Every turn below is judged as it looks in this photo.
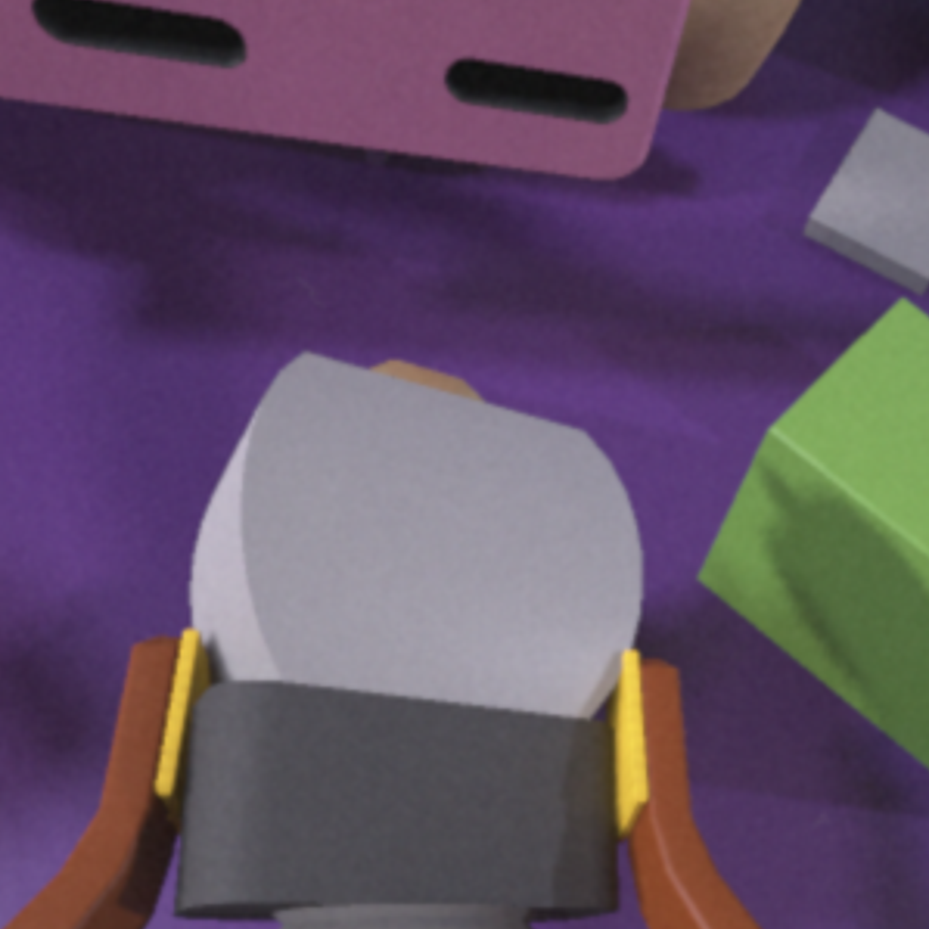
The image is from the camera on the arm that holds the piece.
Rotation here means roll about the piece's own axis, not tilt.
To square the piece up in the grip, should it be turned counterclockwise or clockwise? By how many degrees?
counterclockwise, 20°
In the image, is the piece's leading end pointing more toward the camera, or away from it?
away
